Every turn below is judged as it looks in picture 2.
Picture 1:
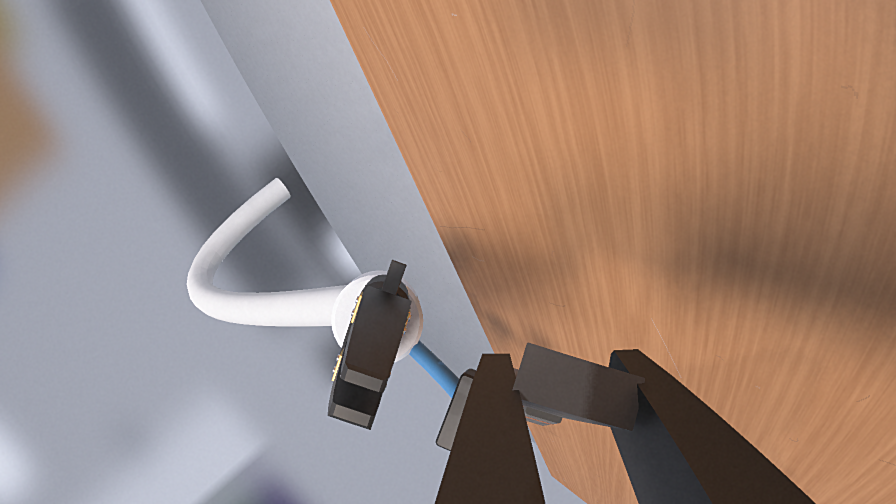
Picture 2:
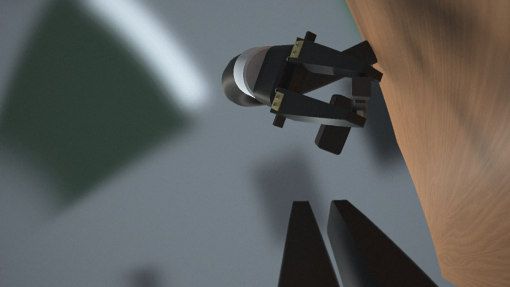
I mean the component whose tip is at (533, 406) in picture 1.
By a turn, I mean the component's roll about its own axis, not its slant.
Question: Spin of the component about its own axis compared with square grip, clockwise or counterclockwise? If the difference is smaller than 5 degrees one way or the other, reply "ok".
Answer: counterclockwise

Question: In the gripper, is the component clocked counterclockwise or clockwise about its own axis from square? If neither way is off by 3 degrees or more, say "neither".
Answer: counterclockwise
